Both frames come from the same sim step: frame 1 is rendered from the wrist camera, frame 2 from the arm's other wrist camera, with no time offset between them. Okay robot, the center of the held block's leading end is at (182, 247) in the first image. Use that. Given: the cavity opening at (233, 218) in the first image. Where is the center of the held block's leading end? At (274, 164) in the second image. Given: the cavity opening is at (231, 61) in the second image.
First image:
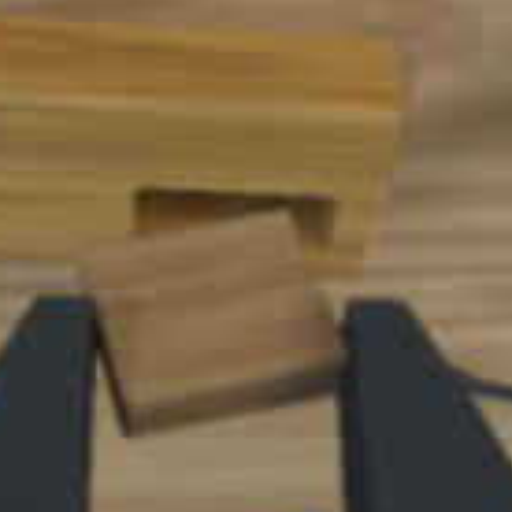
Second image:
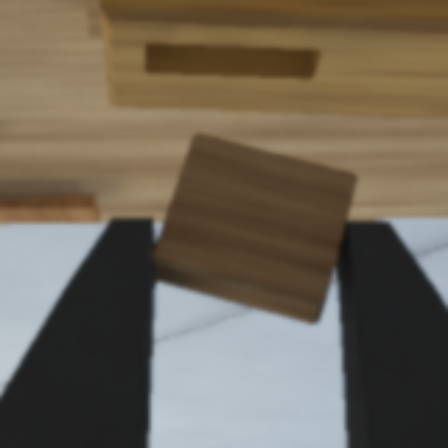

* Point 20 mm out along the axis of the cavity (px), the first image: (238, 343)
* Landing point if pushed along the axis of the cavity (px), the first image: (182, 173)
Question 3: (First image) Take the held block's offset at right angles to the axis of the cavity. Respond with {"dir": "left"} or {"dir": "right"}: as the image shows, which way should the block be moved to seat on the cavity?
{"dir": "right"}
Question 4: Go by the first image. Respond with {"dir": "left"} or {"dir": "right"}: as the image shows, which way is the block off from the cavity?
{"dir": "left"}
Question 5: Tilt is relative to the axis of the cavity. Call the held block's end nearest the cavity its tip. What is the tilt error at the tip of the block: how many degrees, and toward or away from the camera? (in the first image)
7° toward the camera
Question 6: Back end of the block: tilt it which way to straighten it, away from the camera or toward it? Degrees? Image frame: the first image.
Toward the camera, 7°
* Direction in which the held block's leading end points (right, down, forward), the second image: [0.28, -0.87, 0.41]
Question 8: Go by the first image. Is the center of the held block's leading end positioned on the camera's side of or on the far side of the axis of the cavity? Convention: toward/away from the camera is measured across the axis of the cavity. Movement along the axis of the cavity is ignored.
Camera's side
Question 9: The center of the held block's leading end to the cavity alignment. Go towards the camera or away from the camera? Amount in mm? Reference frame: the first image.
Away, 7.0 mm
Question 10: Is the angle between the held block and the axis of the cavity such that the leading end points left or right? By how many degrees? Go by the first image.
Left, 15°
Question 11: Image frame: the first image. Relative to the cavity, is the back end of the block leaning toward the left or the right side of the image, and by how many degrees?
Toward the right side, 15 degrees
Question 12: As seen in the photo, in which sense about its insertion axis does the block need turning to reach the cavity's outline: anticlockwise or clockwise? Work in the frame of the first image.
clockwise
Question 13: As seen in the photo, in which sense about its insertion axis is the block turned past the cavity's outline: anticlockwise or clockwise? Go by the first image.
anticlockwise
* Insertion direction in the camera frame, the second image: [0.01, -0.95, 0.31]
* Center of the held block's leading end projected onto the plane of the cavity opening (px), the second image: (273, 86)
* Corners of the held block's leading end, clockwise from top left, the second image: (199, 132), (354, 173), (347, 195), (198, 156)
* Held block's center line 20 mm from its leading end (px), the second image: (236, 291)
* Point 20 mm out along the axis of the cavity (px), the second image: (230, 198)
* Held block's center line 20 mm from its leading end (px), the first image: (235, 396)
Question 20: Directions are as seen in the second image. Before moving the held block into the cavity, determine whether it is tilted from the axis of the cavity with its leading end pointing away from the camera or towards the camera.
Away
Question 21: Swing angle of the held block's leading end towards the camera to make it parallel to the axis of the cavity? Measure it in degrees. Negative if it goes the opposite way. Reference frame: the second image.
7
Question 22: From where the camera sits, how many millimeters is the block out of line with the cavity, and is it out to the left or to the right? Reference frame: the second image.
5.9 mm, to the right
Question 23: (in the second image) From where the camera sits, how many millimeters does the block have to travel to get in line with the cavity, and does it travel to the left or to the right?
5.9 mm, to the left
